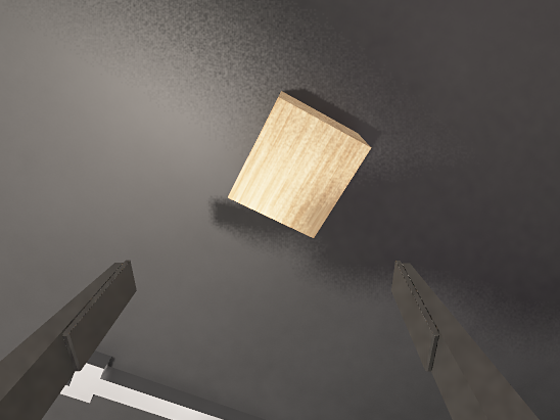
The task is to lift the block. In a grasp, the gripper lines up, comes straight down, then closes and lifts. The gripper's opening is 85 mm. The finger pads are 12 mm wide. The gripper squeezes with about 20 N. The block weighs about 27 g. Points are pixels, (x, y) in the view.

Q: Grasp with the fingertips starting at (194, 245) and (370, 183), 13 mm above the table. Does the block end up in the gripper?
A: No
